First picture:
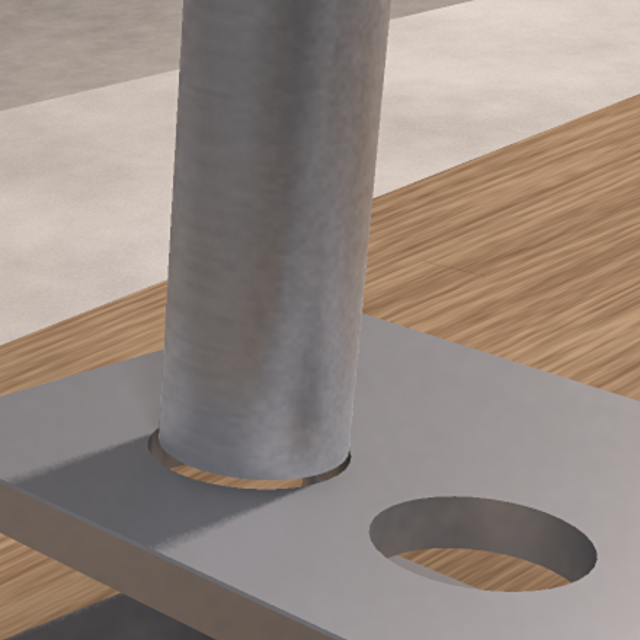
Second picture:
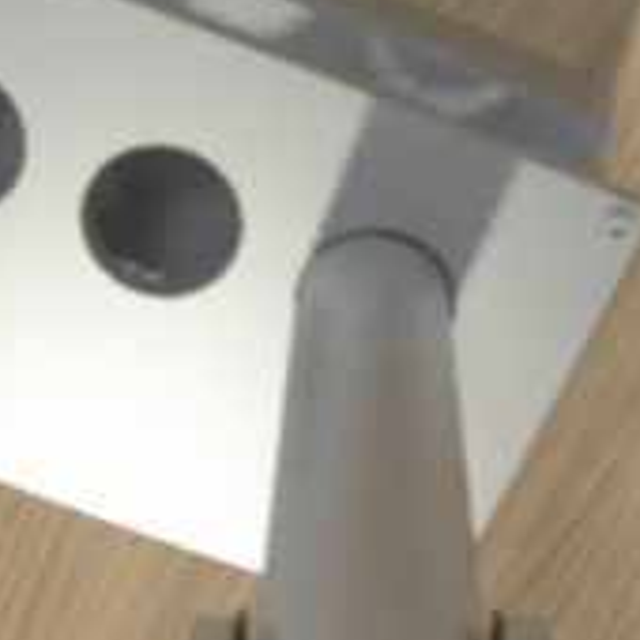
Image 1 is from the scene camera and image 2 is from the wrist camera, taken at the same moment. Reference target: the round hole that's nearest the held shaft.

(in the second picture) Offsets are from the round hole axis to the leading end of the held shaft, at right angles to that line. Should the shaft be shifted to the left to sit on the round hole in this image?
No

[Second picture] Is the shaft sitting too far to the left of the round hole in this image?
Yes

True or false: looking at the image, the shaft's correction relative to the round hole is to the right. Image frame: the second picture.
True
